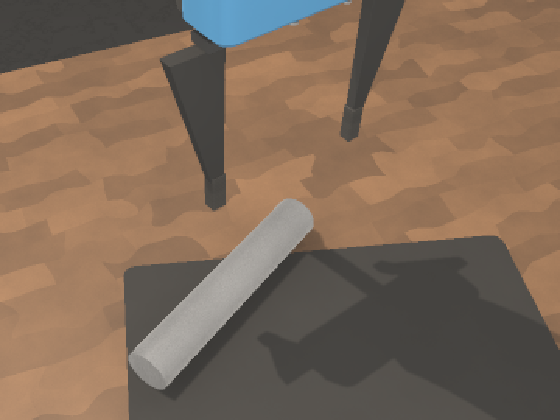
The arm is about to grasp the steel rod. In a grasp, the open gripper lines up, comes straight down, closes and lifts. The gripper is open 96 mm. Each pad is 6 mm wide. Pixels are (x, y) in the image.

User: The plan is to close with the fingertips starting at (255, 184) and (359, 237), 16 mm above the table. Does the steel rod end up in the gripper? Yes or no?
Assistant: No
